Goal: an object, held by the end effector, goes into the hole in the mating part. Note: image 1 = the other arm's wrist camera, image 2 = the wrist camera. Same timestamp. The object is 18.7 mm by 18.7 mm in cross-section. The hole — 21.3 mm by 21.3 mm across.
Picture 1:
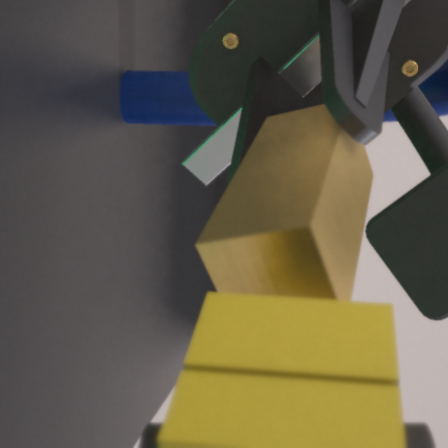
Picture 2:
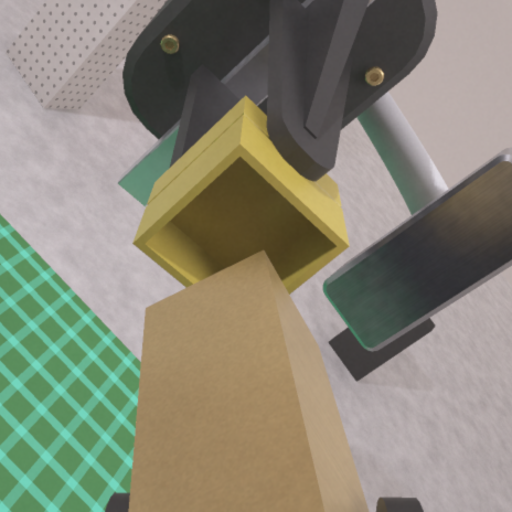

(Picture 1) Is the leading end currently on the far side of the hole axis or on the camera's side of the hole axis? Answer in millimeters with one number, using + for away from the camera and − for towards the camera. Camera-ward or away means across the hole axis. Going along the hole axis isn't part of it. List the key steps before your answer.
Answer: Picture 1: leading end at (271, 284), hole at (298, 367)
Picture 2: leading end at (234, 327), hole at (240, 245)
Let g be the gap along the axis, d the offset away from picture 1's camera, and s the offset to the right in picture 1
s ≈ -5.6 mm
In picture 1 it looks 11.4 mm out along the axis: 0.71 g - 0.71 d - 0.03 s = 11.4
In picture 2 it looks 0.1 mm across the axis (right is positive): -0.83 d + 0.55 s = 0.1
Solving: g = 12.0 mm, d = -3.8 mm
=> -3.8
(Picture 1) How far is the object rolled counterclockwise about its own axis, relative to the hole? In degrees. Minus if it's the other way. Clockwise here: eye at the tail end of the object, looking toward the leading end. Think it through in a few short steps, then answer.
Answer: Across its leading end, its midline runs from (217, 291) to (329, 277)
Matched to the hole, that would run from (213, 276) to (332, 293)
So it's rolled about 18° clockwise
=> -18
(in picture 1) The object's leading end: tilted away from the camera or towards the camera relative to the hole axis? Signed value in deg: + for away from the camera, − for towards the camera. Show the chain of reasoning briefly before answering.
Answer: Leading end at (271, 284)
30 mm back along its center line: (307, 184)
If it were straight, that would be at (289, 190)
The difference has a component of 9.7 px towards the camera
At about 4.47 px/mm, that's 9.7 / 4.47 = 2.2 mm
Its tail end leans asin(2.2 / 30) = 4° that way, so its leading end points away from the camera
=> 4
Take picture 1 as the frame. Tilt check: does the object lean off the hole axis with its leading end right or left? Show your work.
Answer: Leading end at (271, 284)
30 mm back along its center line: (307, 184)
If it were straight, that would be at (289, 190)
The difference has a component of 16.3 px right
At about 5.1 px/mm, that's 16.3 / 5.1 = 3.2 mm
Its tail end leans asin(3.2 / 30) = 6° that way, so its leading end points left
=> Left
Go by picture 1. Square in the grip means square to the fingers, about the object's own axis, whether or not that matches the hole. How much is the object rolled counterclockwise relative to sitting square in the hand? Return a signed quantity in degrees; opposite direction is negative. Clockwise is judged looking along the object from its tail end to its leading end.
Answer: 27
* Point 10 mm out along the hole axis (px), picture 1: (303, 318)
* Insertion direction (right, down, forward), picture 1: [-0.10, 0.45, -0.89]
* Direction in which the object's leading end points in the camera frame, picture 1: [-0.21, 0.50, -0.84]
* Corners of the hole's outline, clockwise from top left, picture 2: (144, 243), (240, 156), (337, 246), (241, 323)
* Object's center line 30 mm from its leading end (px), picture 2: (255, 490)
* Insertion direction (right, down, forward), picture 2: [0.01, -0.44, 0.90]
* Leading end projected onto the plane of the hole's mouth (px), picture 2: (238, 281)
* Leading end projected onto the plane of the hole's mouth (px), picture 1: (260, 339)
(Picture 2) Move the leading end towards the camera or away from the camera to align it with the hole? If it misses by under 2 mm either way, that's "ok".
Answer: Towards
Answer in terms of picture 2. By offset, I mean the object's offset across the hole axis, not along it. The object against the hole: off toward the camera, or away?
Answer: away
